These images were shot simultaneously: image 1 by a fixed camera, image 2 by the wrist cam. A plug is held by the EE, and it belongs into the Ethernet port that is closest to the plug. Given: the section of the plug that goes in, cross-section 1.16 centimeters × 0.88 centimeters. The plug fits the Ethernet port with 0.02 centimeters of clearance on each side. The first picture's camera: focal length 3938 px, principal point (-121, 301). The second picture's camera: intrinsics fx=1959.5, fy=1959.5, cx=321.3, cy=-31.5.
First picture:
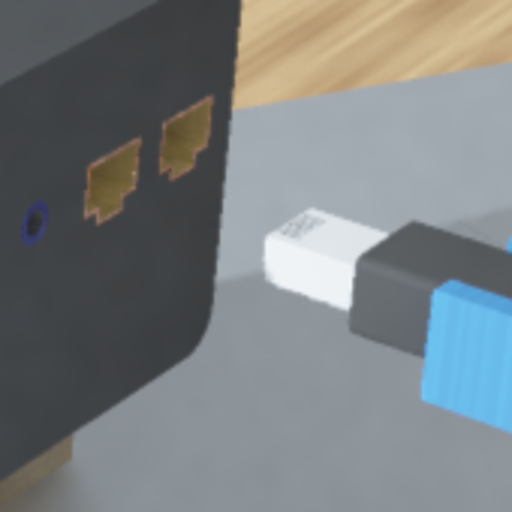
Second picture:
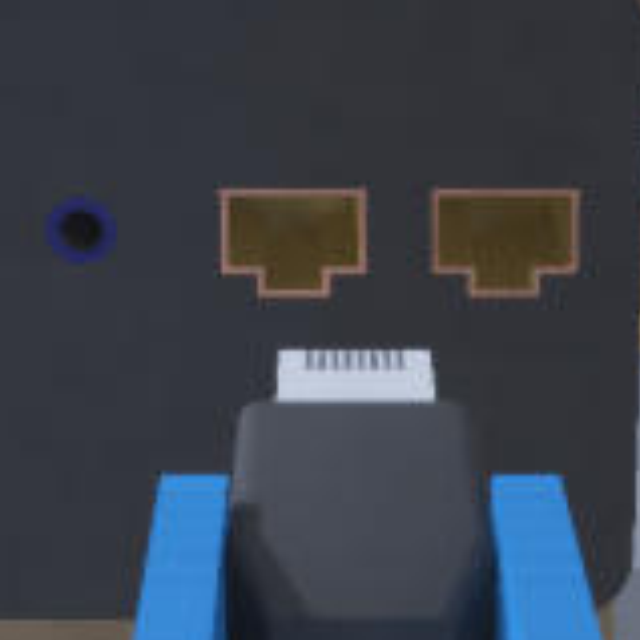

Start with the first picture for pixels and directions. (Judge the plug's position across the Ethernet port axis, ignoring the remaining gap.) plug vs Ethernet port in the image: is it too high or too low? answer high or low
low
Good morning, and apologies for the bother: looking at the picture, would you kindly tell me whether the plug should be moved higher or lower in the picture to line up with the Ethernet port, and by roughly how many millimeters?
Higher, by 1 mm
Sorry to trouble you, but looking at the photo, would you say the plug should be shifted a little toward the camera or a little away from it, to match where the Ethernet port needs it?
toward
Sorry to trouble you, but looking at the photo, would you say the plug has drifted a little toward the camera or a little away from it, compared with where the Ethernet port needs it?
away
